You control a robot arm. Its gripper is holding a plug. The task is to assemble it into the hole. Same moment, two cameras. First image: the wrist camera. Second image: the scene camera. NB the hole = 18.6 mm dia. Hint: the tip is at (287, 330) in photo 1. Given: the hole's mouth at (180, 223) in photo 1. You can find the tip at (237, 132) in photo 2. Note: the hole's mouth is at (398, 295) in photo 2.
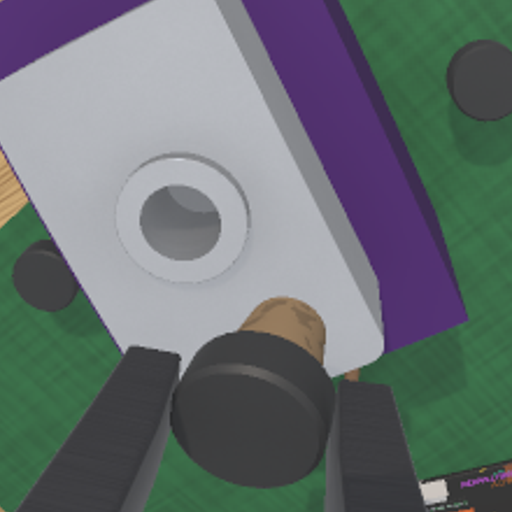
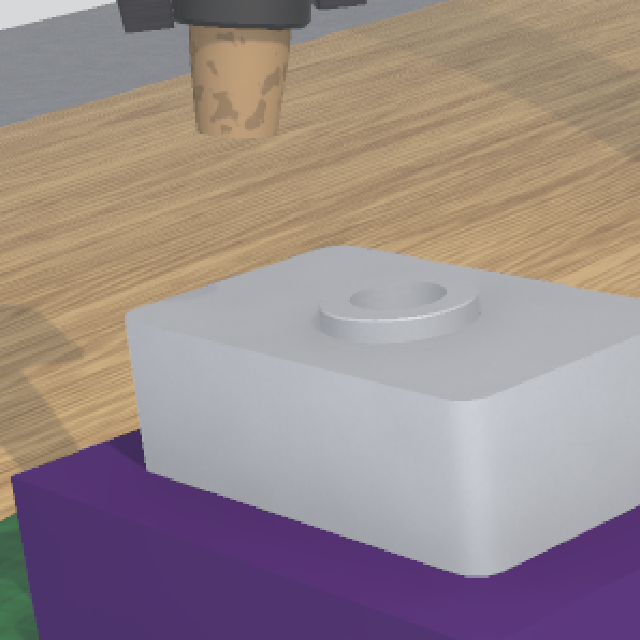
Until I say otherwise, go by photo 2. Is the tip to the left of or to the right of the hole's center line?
left

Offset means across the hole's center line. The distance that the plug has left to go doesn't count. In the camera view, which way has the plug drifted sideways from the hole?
To the left

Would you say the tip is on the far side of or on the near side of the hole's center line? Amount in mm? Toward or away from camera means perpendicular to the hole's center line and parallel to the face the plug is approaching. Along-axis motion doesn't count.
0.0 mm

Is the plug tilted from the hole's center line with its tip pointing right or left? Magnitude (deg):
8 degrees left

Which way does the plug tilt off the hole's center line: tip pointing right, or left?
left

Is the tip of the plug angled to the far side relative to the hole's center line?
no
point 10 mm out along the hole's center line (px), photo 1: (171, 241)
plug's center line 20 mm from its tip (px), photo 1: (260, 394)
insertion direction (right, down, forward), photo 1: [0.07, -0.26, 0.96]
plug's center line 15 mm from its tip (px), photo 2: (239, 48)
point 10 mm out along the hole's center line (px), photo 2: (393, 243)
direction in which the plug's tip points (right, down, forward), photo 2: [-0.05, 0.95, 0.32]
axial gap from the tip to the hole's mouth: 33.5 mm
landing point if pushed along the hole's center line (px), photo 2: (258, 310)
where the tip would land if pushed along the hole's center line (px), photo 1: (295, 254)

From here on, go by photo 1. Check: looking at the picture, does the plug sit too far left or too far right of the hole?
Too far right

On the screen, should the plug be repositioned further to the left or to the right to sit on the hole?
It should be repositioned further to the left.
